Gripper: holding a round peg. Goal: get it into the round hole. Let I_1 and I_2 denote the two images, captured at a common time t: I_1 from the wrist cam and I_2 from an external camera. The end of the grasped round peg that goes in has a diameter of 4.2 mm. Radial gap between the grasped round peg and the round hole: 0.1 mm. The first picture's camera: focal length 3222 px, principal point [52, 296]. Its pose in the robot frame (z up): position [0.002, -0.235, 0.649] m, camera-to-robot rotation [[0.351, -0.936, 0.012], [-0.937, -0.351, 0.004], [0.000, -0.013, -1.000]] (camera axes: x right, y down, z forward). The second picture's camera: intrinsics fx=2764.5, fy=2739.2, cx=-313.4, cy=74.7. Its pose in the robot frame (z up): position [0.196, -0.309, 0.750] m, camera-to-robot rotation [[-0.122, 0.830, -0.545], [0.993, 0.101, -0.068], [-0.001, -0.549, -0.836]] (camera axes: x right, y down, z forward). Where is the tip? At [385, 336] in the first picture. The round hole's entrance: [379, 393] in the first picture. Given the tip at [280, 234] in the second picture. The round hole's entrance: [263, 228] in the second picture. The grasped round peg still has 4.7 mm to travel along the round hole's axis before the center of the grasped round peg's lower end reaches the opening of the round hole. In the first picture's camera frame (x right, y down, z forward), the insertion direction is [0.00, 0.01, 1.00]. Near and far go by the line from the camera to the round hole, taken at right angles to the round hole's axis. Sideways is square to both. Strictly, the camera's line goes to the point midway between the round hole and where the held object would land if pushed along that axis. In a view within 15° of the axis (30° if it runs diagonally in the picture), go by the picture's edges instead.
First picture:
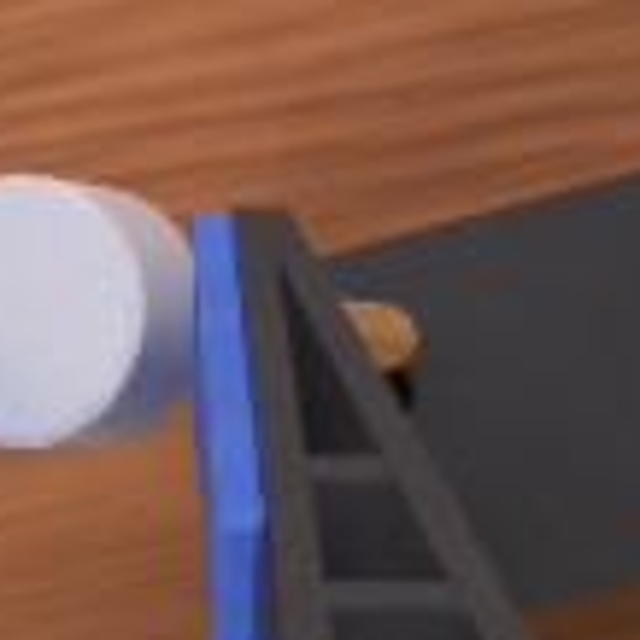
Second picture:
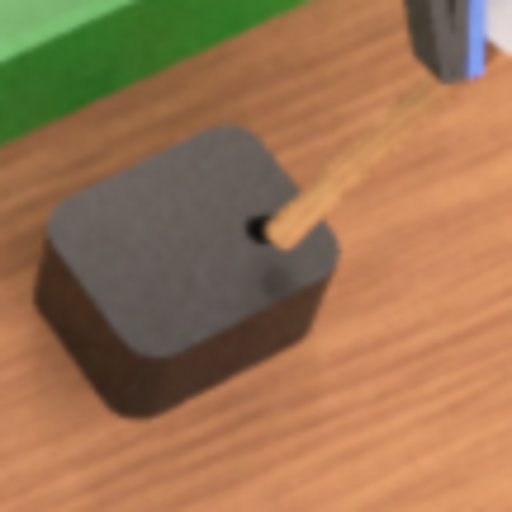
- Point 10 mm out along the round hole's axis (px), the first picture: [395, 396]
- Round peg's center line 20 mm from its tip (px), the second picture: [369, 151]
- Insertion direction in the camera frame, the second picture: [0.00, 0.55, 0.84]
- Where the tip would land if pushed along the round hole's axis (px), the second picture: [274, 252]
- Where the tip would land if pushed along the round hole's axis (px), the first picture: [377, 336]
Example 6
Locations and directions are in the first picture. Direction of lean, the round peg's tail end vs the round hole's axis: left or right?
Left
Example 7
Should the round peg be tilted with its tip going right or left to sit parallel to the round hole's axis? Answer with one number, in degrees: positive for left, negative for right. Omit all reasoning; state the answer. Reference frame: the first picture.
+24
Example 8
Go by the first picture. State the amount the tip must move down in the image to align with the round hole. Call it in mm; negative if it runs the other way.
+3.8
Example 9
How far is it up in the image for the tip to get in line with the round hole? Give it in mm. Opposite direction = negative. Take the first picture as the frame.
-3.8
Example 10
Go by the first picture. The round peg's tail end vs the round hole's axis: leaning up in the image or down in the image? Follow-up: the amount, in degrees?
1° up
